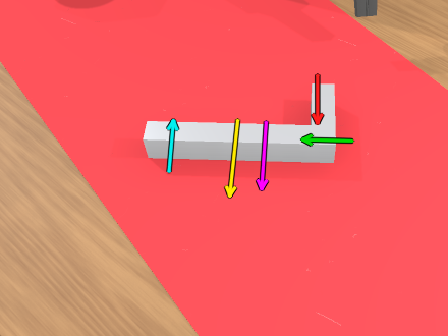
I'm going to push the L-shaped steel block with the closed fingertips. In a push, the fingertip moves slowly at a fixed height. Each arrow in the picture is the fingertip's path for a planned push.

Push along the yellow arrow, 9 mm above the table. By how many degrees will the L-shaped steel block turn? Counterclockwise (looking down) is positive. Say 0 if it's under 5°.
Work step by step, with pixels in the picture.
The push goes from (237, 120) to (229, 195).
In the picture, it goes mostly down.
The center of mass is at (260, 135).
The push's line passes left of the center of mass.
Pushing down, left of the center of mass, turns it counterclockwise.
Answer: 37
